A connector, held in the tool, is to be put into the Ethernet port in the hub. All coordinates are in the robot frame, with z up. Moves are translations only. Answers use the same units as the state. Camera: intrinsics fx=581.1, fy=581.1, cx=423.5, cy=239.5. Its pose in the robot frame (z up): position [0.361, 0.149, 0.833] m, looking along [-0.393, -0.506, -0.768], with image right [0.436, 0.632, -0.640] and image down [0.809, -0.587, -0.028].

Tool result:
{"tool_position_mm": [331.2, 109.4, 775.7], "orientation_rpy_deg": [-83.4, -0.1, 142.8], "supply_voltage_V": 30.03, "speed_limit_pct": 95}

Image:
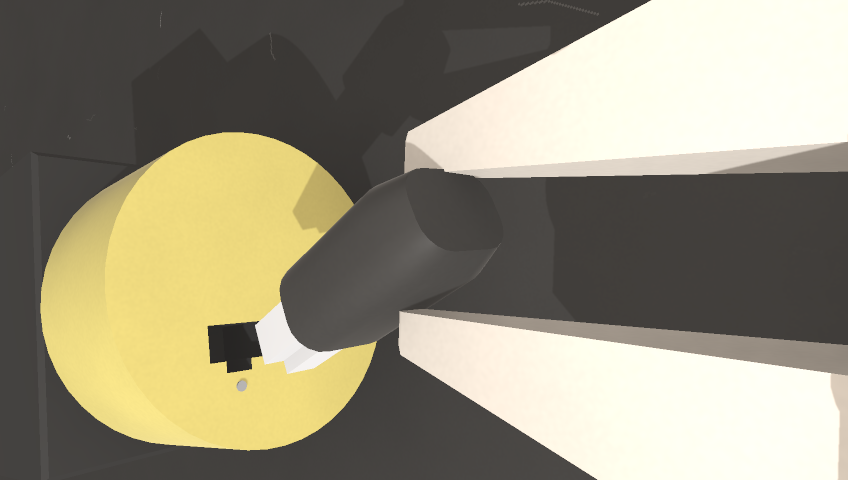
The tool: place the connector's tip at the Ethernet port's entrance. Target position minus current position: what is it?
[-9.9, -18.6, -3.2]
